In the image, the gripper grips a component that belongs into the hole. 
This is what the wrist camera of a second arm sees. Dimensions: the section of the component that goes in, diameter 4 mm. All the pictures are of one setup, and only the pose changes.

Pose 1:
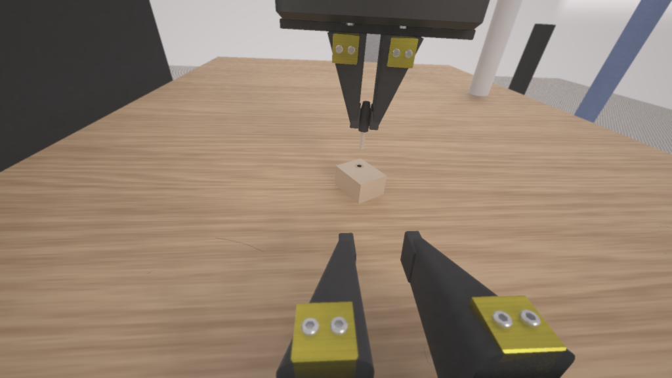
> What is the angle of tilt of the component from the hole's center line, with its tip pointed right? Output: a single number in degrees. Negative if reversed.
0
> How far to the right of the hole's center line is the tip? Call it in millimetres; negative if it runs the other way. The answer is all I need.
0
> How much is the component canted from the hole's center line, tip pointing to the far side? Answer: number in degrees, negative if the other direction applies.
0
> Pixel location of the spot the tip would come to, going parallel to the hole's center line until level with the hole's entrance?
(359, 166)
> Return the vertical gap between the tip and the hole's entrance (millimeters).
18 mm

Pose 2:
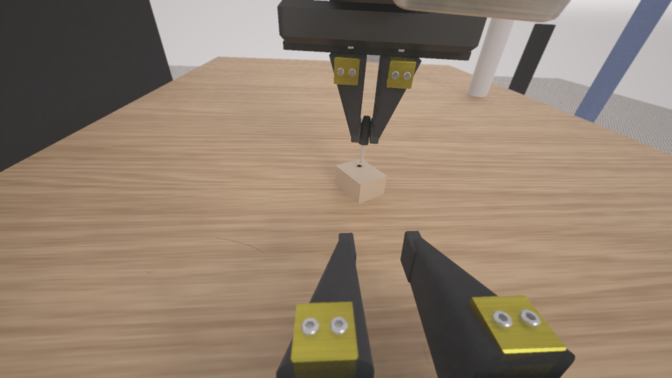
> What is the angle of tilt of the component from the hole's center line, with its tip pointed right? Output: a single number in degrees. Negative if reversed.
-1
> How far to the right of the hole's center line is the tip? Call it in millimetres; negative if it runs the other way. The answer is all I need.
1
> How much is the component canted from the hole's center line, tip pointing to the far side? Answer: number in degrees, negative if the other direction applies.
-6
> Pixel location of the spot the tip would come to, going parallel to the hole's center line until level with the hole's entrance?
(360, 166)
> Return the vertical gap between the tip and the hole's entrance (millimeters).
5 mm

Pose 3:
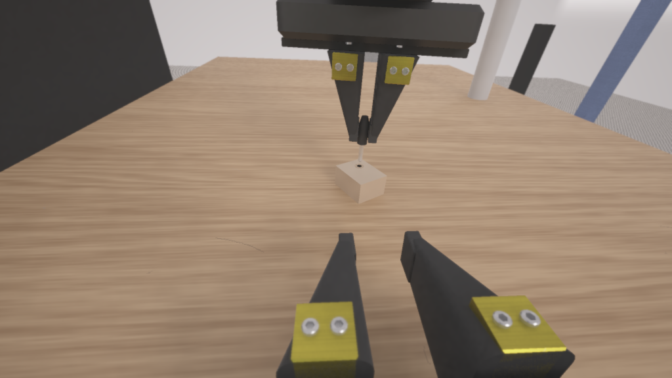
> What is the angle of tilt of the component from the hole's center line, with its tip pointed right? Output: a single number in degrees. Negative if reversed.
0
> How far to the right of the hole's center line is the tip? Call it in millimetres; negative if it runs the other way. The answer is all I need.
0
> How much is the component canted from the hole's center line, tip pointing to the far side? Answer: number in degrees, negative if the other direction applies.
0
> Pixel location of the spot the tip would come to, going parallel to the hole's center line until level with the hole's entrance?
(359, 166)
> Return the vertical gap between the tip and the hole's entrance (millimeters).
6 mm

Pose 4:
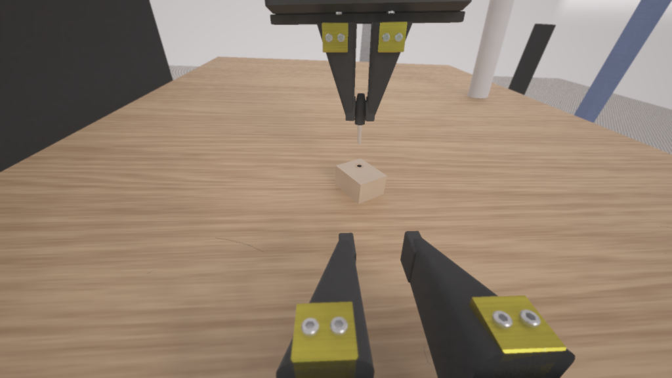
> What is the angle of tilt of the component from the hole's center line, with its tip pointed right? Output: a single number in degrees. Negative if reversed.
4
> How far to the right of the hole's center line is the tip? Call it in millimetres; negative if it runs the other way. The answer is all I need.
-3
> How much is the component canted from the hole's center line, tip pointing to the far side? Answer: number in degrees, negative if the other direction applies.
-4
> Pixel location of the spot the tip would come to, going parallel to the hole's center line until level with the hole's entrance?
(356, 166)
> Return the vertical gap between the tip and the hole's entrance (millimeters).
23 mm

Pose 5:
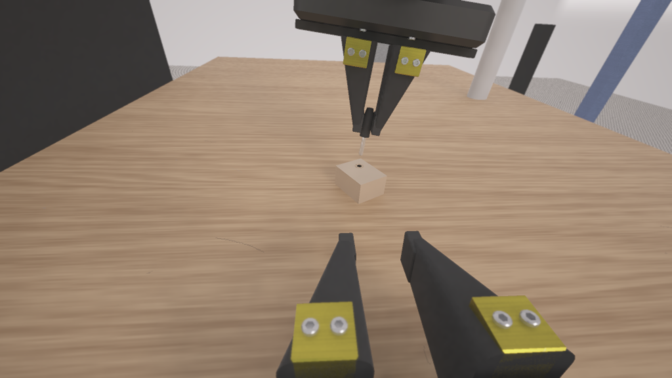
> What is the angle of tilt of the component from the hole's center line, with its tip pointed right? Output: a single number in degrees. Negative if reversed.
-5
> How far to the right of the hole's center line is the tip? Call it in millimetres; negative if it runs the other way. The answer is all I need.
0
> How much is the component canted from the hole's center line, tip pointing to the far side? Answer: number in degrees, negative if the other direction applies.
-6
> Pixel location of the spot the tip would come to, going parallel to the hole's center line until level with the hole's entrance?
(359, 166)
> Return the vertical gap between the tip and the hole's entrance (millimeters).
12 mm

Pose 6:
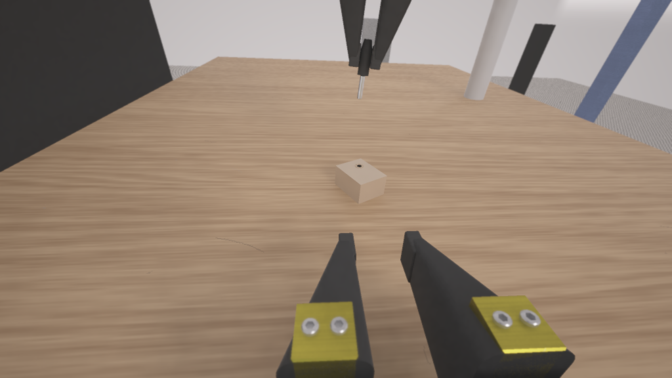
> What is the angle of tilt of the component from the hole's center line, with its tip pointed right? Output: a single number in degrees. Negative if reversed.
-3
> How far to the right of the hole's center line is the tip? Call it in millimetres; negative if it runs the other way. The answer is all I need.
-6
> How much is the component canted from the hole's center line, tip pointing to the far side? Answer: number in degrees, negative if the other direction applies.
-7
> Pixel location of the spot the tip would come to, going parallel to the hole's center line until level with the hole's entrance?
(352, 164)
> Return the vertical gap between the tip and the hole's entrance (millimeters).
62 mm

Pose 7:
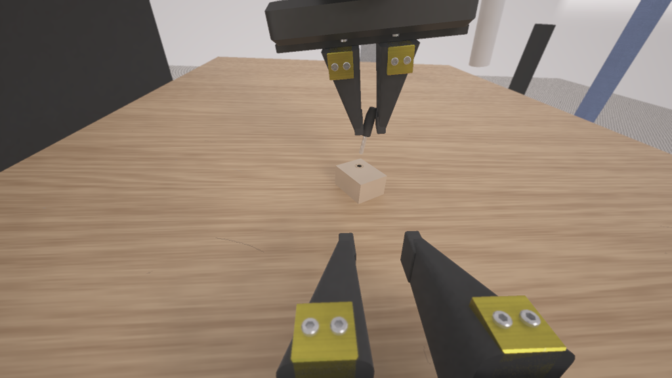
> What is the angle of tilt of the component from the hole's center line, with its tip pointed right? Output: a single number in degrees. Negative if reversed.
-8
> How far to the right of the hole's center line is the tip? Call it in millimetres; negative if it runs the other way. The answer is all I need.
0
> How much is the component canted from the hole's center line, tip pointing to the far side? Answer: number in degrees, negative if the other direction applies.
-4
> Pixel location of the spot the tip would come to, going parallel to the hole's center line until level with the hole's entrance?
(359, 165)
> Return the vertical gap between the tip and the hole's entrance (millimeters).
12 mm
